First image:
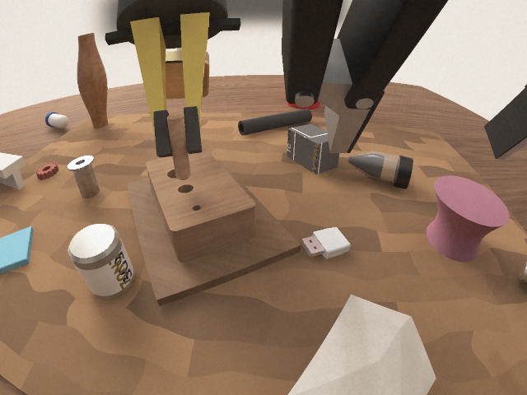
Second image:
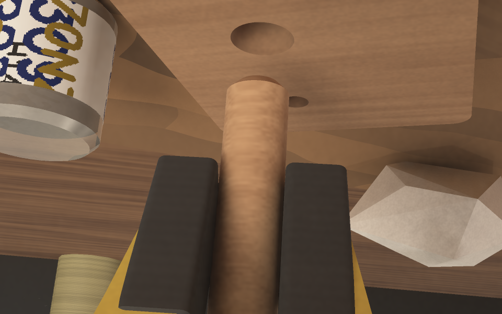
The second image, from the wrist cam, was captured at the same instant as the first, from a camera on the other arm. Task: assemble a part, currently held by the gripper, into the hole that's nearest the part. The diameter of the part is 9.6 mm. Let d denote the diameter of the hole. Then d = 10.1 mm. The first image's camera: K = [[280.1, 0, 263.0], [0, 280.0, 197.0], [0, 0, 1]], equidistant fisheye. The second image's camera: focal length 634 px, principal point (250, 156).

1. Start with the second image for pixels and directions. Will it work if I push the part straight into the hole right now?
Yes. It's lined up and straight, so push it straight in.
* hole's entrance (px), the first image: (185, 188)
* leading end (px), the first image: (183, 177)
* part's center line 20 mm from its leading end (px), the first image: (179, 148)
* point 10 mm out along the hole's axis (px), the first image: (183, 175)
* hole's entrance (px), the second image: (262, 39)
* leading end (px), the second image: (258, 84)
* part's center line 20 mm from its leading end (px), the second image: (249, 210)
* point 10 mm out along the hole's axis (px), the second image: (258, 96)
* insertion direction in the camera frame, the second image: [0.07, -0.94, 0.34]
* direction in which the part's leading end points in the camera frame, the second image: [0.07, -0.94, 0.34]
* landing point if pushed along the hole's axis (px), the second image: (261, 38)
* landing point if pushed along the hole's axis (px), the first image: (185, 188)
